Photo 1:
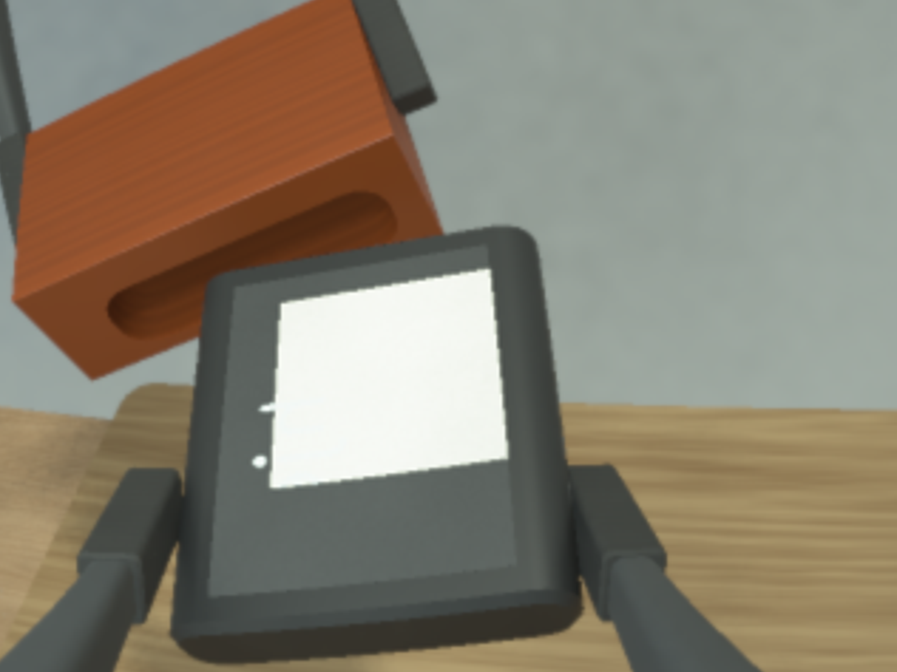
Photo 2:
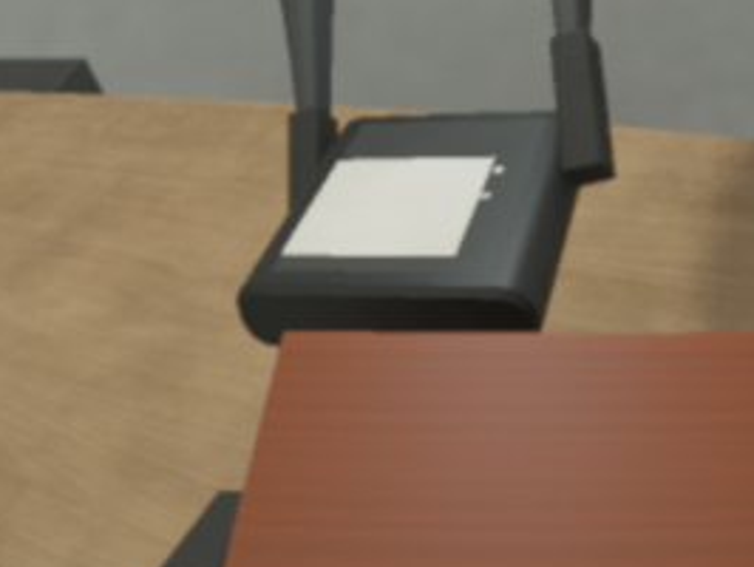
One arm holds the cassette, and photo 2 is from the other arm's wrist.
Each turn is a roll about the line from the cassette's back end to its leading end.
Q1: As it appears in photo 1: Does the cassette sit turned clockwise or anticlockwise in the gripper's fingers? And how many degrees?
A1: anticlockwise, 14°

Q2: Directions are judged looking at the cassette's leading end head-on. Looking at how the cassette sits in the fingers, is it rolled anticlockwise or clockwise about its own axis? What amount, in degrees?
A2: clockwise, 14°

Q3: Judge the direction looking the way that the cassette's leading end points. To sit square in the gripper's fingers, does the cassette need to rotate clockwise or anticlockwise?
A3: clockwise
